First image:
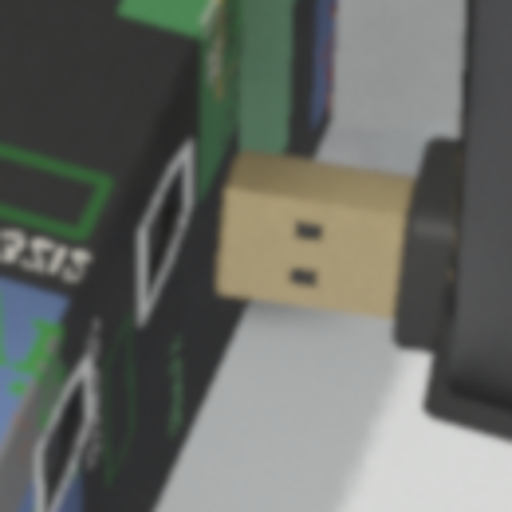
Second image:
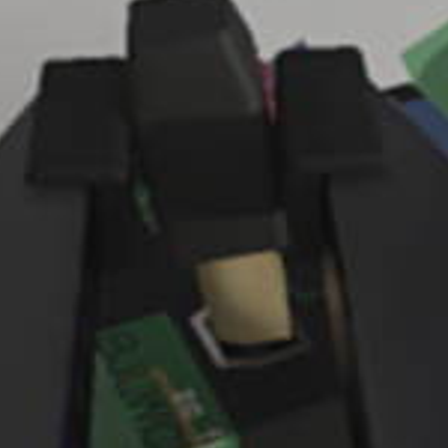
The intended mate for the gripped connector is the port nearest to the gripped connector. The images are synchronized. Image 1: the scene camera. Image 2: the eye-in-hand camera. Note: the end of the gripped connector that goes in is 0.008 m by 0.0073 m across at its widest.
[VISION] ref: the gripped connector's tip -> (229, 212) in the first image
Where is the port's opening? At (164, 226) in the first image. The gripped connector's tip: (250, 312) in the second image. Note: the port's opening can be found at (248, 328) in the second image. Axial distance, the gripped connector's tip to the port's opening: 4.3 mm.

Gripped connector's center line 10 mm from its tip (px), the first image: (378, 235)
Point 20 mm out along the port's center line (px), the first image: (450, 311)
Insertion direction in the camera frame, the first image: [-0.94, -0.29, 0.18]
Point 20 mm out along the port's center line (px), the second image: (242, 163)
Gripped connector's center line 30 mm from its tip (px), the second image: (189, 66)
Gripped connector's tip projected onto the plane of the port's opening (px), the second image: (251, 346)
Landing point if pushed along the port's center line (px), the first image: (168, 194)
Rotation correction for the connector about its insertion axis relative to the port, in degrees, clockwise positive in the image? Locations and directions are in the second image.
-21
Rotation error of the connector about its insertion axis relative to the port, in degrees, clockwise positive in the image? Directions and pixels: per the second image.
+21
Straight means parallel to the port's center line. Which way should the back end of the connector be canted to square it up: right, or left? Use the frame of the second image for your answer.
It should be canted right.
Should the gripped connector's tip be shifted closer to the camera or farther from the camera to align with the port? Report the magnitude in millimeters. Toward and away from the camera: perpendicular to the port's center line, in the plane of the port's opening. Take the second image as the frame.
Farther, 3 mm
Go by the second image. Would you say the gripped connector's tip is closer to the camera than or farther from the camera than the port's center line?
Closer
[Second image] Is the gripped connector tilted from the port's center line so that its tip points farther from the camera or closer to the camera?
Farther
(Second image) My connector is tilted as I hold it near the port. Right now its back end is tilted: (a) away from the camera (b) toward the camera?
b
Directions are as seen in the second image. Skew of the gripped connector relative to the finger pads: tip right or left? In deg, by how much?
Right, 9 deg
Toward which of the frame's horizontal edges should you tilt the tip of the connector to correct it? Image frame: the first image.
Toward the top edge
